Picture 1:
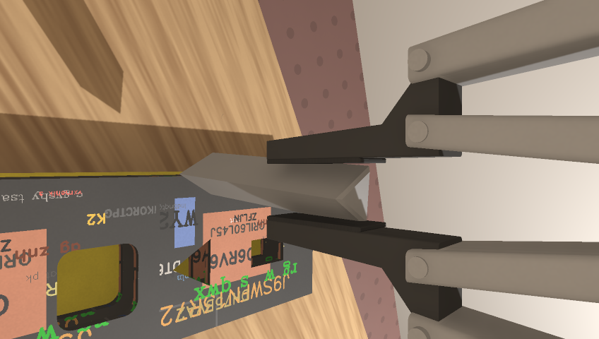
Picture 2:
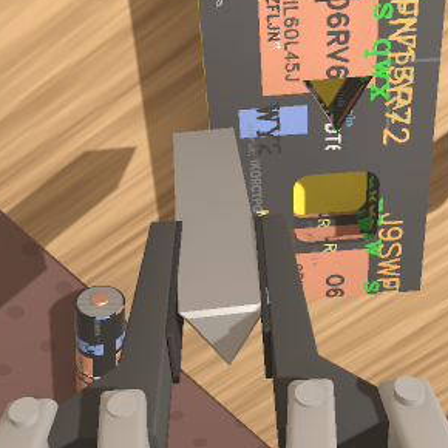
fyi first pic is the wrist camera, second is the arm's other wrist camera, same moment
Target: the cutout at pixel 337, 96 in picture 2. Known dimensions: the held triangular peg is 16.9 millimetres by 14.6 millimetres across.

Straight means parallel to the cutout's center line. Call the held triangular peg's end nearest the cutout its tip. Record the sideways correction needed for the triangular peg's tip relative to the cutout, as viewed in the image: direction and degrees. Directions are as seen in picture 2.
Right, 3°
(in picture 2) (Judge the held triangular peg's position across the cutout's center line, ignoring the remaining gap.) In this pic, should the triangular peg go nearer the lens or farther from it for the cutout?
Nearer
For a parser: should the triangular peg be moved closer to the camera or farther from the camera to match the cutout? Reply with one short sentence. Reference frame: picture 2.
It should be moved closer to the camera.
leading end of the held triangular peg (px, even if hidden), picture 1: [200, 173]
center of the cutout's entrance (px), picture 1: [198, 264]
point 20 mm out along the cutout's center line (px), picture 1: [226, 274]
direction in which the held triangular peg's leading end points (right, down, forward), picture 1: [-0.74, -0.08, 0.67]
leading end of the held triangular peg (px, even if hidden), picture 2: [204, 144]
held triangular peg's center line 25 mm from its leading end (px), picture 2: [210, 190]
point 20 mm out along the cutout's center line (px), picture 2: [350, 128]
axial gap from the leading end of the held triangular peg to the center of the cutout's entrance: 11 mm
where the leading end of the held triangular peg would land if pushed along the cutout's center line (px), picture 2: [204, 126]
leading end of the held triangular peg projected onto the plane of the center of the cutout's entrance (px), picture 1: [185, 172]
